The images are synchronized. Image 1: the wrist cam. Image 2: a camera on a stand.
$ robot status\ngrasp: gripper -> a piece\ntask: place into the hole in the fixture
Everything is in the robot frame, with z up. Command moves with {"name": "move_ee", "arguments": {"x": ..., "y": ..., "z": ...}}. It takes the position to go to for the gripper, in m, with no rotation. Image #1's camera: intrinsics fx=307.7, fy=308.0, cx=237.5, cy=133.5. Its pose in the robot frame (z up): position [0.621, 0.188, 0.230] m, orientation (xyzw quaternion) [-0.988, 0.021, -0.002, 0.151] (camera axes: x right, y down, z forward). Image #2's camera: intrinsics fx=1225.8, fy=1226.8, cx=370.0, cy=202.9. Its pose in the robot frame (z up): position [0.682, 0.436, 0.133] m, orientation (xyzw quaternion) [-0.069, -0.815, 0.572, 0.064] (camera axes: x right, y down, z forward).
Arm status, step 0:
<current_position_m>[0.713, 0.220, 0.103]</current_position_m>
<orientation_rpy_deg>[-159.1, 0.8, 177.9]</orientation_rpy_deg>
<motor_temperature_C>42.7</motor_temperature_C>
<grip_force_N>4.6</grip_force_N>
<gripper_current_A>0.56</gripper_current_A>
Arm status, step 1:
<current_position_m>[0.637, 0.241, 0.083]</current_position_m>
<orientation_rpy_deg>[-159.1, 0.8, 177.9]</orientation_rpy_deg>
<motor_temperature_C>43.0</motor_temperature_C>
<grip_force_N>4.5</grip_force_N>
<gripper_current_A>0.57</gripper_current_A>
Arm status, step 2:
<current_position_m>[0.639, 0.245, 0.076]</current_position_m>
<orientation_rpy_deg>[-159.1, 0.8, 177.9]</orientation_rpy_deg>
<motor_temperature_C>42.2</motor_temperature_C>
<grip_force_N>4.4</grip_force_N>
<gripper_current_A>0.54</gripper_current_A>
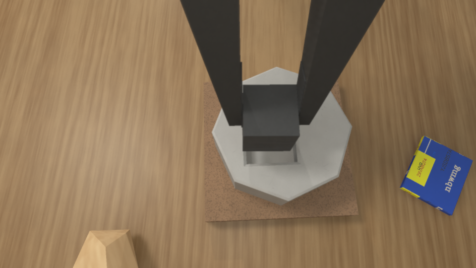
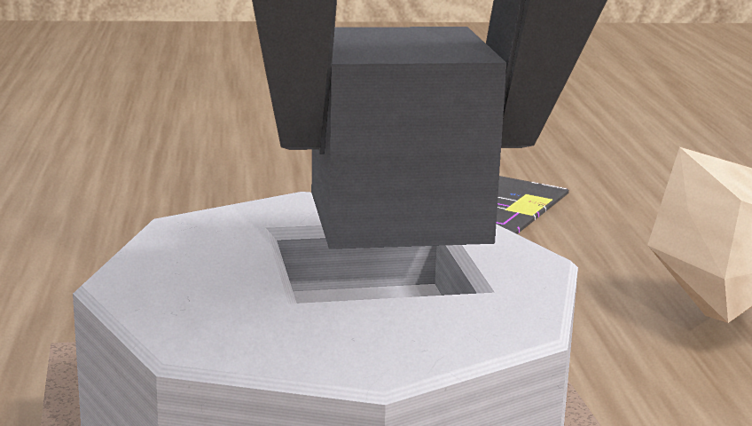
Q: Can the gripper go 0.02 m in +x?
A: {"name": "move_ee", "arguments": {"x": 0.659, "y": 0.245, "z": 0.076}}

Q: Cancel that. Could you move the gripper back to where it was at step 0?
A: {"name": "move_ee", "arguments": {"x": 0.713, "y": 0.220, "z": 0.103}}

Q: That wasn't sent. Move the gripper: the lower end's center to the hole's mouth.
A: {"name": "move_ee", "arguments": {"x": 0.643, "y": 0.242, "z": 0.067}}
